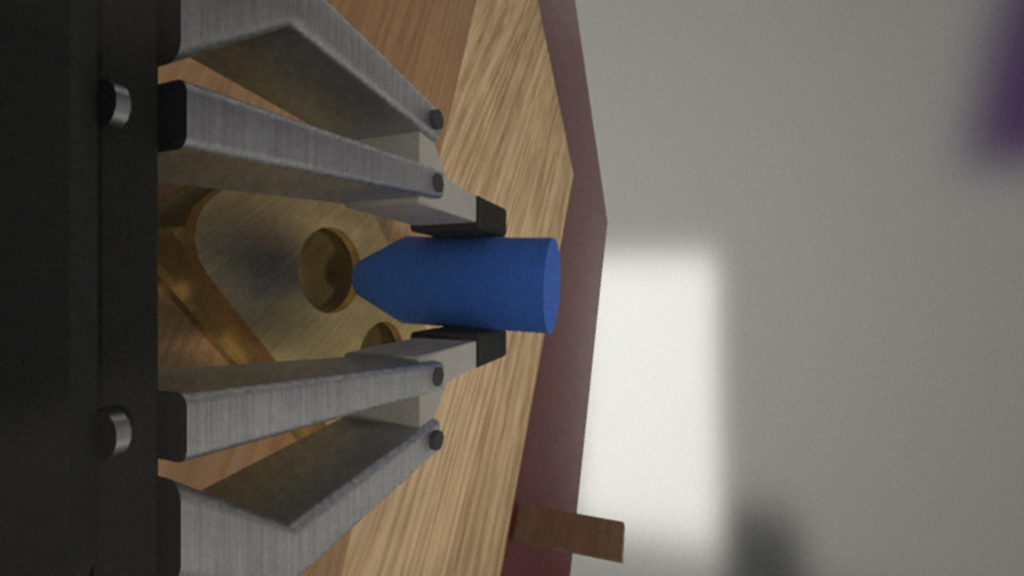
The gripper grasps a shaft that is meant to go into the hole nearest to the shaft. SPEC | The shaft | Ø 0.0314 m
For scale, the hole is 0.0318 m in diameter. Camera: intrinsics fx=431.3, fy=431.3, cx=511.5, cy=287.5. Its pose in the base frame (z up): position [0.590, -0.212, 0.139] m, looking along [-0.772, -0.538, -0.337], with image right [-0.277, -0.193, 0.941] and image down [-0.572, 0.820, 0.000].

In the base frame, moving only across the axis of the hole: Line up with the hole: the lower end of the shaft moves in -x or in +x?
+x
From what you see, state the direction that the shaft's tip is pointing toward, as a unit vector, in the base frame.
[0.09, 0.01, -1.00]
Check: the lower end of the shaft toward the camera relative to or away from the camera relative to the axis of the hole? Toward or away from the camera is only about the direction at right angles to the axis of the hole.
away
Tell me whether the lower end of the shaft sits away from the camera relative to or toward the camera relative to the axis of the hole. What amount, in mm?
away, 5.1 mm
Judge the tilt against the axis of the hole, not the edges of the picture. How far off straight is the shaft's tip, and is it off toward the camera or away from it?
4.3°, toward the camera
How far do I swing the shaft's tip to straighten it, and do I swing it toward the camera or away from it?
4.3°, away from the camera
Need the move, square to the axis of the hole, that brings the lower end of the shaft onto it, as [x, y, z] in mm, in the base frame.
[5.9, 0.7, 0.0]
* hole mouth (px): [332, 270]
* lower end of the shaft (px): [363, 278]
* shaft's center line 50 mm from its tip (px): [491, 283]
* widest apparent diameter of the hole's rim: 86 px
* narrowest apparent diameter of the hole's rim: 63 px
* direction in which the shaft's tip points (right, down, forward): [-0.96, -0.04, 0.26]
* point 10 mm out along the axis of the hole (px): [354, 270]
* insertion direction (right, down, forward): [-0.94, 0.00, 0.34]
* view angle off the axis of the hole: 47.7°
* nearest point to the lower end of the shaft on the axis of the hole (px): [353, 270]
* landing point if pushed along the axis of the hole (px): [342, 278]
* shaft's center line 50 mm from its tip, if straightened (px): [487, 277]
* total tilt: 5.0°
